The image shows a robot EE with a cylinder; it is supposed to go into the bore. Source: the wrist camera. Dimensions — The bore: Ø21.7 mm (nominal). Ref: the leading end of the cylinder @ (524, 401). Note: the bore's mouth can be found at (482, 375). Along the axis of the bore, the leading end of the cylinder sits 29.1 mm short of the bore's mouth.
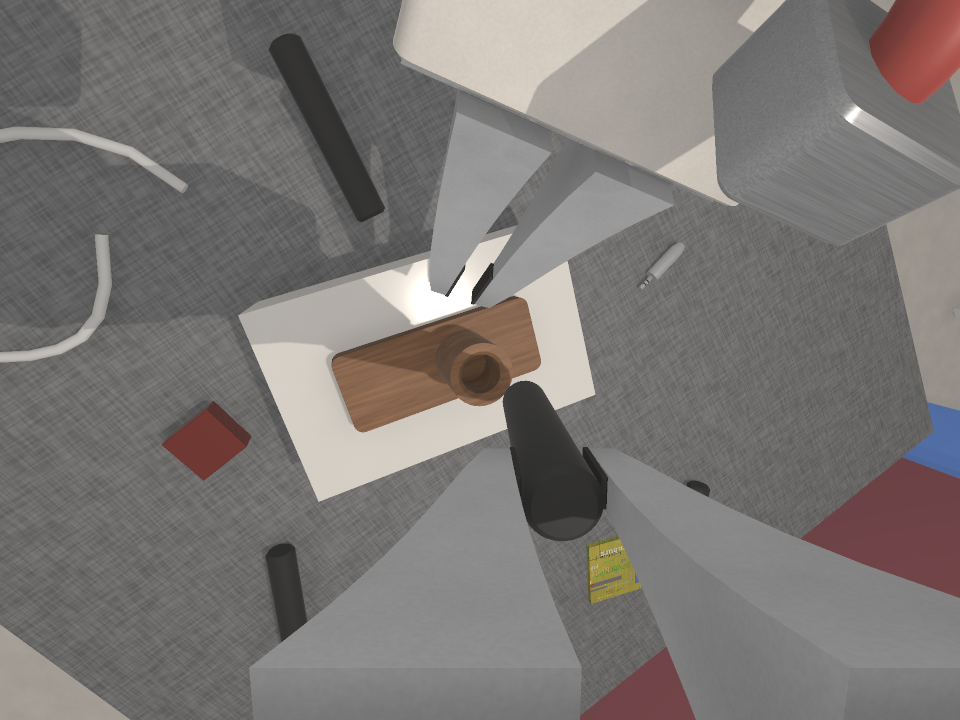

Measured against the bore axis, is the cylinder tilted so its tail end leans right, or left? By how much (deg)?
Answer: left, 16 deg
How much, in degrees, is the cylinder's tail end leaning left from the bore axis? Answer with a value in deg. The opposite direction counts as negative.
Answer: 16
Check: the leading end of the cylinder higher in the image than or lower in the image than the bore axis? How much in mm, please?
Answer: lower, 6.4 mm
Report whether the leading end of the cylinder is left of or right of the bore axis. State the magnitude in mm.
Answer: right, 12.6 mm
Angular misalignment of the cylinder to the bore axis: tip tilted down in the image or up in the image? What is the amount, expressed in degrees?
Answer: down, 5 deg
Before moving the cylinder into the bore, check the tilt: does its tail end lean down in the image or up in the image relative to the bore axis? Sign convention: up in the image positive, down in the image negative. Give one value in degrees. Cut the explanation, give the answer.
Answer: 5
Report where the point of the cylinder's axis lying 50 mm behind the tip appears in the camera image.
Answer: (536, 432)
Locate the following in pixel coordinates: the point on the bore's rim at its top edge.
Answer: (482, 355)
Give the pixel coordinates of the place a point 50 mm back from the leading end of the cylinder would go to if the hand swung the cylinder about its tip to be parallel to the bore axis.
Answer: (571, 440)
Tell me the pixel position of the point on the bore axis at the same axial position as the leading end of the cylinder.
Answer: (499, 390)
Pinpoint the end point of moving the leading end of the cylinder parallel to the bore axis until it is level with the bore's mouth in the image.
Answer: (504, 384)
